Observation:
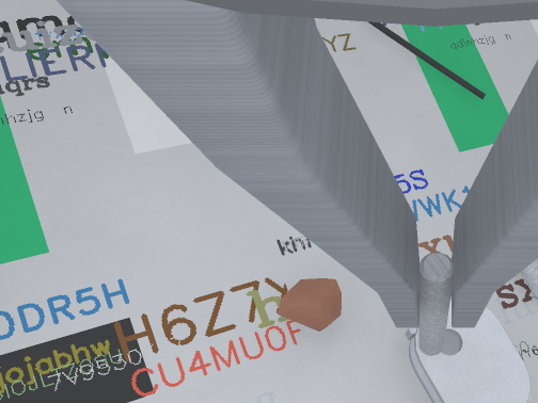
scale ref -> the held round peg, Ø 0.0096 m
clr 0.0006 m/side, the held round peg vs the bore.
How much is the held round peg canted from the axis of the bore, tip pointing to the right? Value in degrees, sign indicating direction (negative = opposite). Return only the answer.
10

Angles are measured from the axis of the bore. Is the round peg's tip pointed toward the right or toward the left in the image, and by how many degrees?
Toward the right, 10°

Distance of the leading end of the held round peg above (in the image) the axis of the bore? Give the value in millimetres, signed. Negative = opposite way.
-2.8

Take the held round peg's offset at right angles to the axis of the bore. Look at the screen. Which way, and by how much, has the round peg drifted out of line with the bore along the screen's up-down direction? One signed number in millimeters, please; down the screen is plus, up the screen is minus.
+2.8 mm

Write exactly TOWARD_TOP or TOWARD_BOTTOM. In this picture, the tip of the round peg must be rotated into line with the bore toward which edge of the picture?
TOWARD_TOP

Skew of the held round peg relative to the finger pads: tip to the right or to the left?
left

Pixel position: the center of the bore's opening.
(449, 342)

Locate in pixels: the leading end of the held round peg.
(431, 345)

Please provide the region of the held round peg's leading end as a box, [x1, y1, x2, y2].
[422, 337, 440, 354]

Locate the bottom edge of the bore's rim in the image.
(449, 355)

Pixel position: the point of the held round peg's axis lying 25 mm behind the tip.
(433, 314)

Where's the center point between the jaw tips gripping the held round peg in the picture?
(435, 295)

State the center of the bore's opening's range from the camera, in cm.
17.5 cm

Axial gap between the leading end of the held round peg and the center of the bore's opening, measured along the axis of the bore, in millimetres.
4.2 mm

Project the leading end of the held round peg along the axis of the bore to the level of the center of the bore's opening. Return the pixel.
(429, 347)
